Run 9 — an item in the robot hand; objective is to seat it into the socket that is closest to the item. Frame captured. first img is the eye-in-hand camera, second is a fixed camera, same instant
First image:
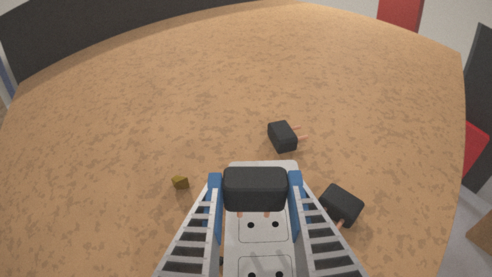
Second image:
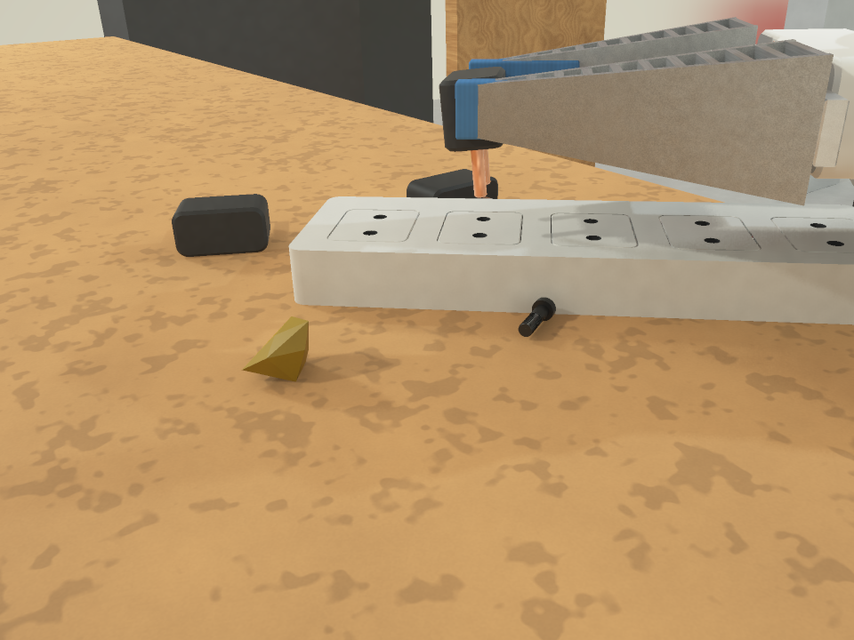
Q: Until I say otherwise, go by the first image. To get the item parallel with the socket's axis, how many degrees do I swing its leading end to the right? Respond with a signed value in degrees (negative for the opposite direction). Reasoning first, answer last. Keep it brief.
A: Leading end at (253,215)
30 mm back along its center line: (255,188)
If it were straight, that would be at (252,192)
The difference has a component of 2.1 px to the right
At about 1.63 px/mm, that's 2.1 / 1.63 = 1.3 mm
Its back end leans asin(1.3 / 30) = 2° that way, so its leading end points to the left
So: 2
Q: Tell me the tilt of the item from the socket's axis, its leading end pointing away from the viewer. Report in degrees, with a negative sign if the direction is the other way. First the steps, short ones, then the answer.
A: Leading end at (253,215)
30 mm back along its center line: (255,188)
If it were straight, that would be at (252,192)
The difference has a component of 3.7 px away from the viewer
At about 1.32 px/mm, that's 3.7 / 1.32 = 2.8 mm
Its back end leans asin(2.8 / 30) = 5° that way, so its leading end points toward the viewer
So: -5
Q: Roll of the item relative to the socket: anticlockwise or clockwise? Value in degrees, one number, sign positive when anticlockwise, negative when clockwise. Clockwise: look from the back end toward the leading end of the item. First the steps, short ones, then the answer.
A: Across its leading end, its midline runs from (236,215) to (269,215)
Matched to the socket, that would run from (236,215) to (269,215)
So it's rolled about 0°
So: 0
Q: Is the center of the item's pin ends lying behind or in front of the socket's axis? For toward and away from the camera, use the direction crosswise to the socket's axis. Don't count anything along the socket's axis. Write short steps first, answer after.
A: The first image: leading end at (253,215), socket at (263,224)
The second image: leading end at (482,190), socket at (481,226)
Let g be the gap along the axis, d the offset away from the first image's camera, and s the offset to the right in the first image
s ≈ -7.5 mm
In the first image it looks 6.0 mm out along the axis: 0.45 g + 0.89 d + 0.04 s = 6.0
In the second image it looks 13.2 mm out along the axis: 0.95 g + 0.04 d + 0.32 s = 13.2
Solving: g = 16.5 mm, d = -1.3 mm
So: In front
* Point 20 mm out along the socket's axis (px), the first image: (263,212)
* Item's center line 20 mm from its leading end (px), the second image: (478,134)
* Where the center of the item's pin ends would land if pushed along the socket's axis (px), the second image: (482,233)
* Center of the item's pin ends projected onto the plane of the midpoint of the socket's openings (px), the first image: (253,226)
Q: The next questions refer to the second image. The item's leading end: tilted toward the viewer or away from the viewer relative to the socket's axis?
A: Toward
